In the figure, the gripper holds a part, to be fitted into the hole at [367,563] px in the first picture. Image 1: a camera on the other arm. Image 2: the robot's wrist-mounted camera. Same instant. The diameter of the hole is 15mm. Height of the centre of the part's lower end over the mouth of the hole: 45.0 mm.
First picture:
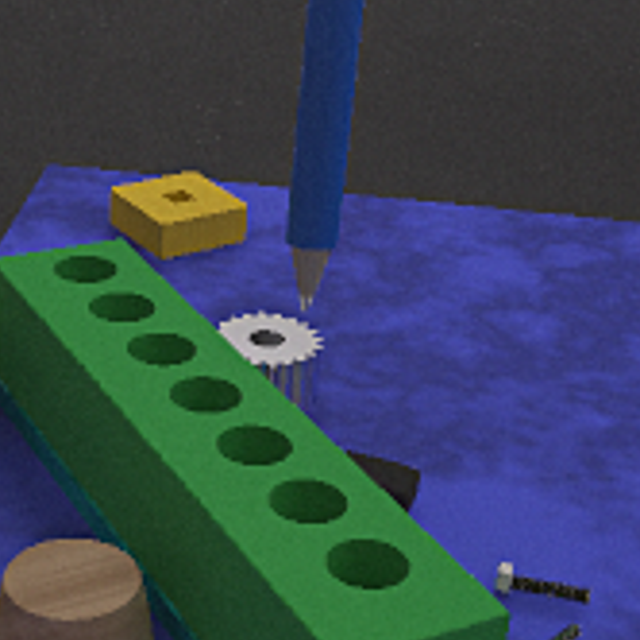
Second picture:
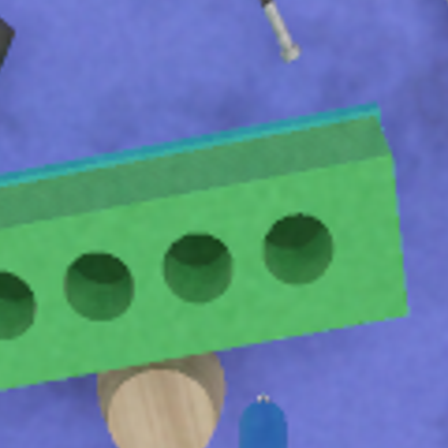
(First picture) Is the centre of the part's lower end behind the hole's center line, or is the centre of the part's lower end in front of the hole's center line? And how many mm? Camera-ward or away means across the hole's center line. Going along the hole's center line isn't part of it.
4.4 mm behind
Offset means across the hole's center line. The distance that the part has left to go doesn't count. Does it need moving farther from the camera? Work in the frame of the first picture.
No.
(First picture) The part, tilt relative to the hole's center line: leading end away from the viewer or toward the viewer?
Toward
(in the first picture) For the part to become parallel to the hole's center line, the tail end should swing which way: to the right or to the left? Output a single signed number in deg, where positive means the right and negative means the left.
-1
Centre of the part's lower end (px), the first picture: [304, 312]
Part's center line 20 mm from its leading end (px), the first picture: [316, 195]
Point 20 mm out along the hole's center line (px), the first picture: [378, 465]
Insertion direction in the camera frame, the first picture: [-0.07, 0.88, 0.46]
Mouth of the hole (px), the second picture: [298, 250]
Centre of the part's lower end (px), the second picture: [263, 396]
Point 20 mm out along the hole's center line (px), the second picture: [306, 285]
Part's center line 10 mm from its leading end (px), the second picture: [263, 417]
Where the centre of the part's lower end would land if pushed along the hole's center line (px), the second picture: [251, 305]
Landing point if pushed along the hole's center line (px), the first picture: [286, 540]
